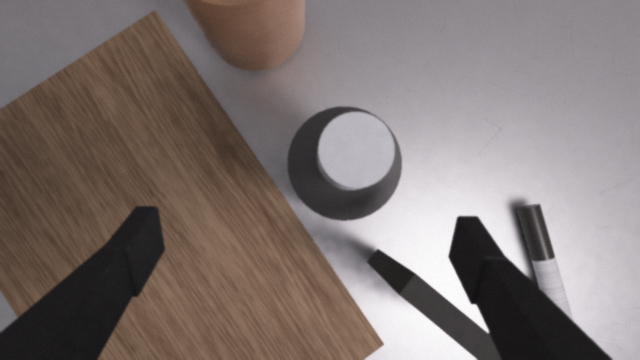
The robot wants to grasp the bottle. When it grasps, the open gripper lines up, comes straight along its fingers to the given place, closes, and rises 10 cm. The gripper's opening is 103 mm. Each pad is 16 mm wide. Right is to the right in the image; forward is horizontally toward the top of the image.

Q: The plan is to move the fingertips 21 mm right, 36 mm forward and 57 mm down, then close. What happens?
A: It's held firmly, and lifts cleanly.
